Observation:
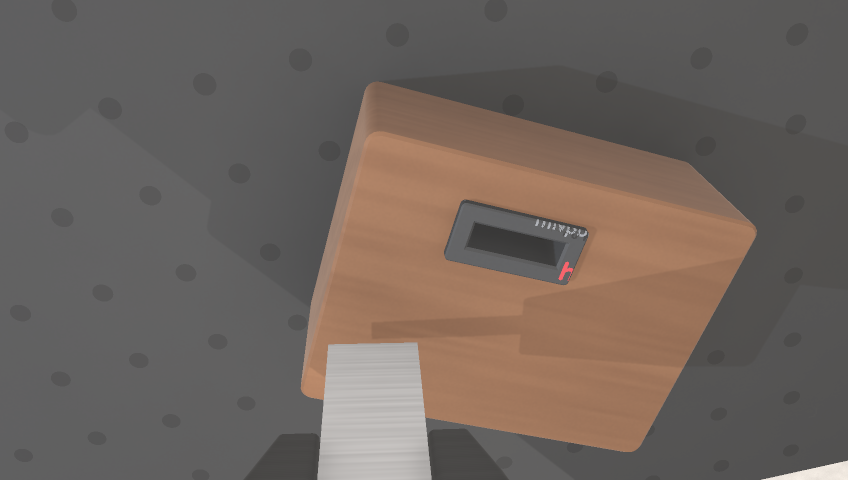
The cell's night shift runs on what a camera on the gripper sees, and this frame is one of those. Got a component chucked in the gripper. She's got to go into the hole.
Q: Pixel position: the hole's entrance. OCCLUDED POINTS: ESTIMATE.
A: [517, 246]

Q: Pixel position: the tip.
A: [373, 351]

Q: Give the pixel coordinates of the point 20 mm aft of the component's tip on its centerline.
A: [373, 407]

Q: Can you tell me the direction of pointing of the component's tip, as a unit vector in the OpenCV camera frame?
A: [-0.07, -0.46, 0.88]

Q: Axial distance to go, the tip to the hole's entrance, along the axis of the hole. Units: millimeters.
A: 6 mm

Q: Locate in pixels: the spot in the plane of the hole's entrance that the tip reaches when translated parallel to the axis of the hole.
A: [372, 336]

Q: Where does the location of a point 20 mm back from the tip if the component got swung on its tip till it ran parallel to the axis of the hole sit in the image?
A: [373, 407]

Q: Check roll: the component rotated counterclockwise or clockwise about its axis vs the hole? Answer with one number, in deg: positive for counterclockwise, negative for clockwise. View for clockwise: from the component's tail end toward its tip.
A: 15

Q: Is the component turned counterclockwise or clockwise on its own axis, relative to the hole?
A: Counterclockwise

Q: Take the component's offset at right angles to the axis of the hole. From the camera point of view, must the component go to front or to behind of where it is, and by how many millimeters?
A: To front, 18 mm

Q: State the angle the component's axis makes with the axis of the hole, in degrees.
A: 0
